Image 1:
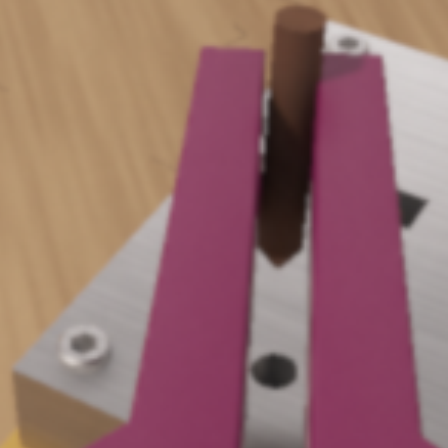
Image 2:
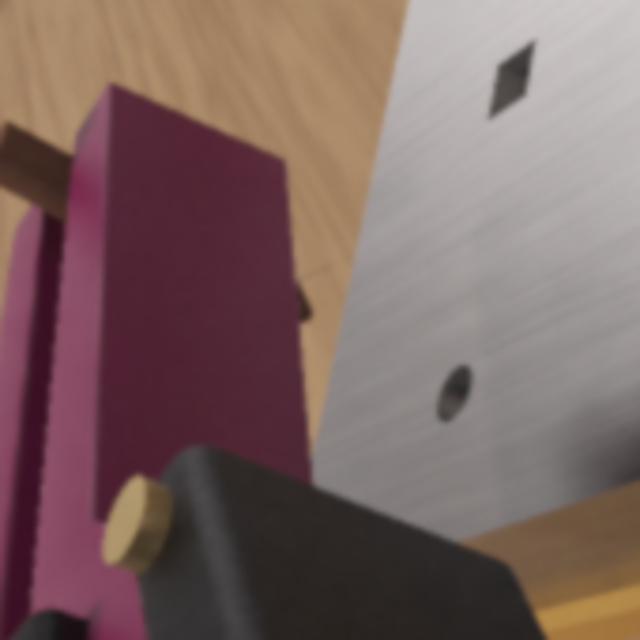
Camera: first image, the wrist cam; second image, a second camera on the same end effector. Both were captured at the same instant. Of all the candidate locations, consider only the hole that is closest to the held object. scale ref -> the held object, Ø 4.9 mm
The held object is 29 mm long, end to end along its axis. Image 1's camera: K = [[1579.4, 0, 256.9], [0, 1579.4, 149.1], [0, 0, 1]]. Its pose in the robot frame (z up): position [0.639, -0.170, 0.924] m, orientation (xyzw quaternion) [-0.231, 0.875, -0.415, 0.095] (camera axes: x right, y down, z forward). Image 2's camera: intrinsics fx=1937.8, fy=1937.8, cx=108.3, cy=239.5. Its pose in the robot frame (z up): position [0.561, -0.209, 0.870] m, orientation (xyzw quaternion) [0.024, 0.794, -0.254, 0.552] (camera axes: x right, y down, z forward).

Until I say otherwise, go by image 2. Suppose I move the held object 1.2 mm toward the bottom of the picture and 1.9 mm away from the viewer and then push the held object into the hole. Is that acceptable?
No. That move goes the wrong way. Swing the held object's back end 5° toward the bottom of the picture and 3° toward the viewer, pivoting on its tip. Shift the held object 1.2 mm toward the bottom of the picture and 1.9 mm toward the viewer. Then slide it straight in.
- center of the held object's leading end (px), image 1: [277, 265]
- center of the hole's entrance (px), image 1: [274, 371]
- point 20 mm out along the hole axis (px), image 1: [281, 231]
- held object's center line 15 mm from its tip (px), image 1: [289, 144]
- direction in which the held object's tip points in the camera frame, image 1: [-0.07, 0.82, 0.57]
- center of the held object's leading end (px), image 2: [310, 316]
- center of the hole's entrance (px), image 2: [454, 393]
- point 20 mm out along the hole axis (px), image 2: [238, 302]
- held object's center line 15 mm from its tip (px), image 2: [148, 231]
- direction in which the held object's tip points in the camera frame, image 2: [0.86, 0.46, 0.21]
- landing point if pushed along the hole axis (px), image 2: [450, 376]
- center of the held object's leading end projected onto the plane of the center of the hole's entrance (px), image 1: [273, 355]

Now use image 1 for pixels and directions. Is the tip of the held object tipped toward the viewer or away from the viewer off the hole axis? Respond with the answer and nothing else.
toward

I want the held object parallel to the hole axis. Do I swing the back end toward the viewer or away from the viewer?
toward

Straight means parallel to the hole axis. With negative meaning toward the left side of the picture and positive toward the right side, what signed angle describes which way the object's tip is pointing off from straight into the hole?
-2°

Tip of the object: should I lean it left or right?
Right.
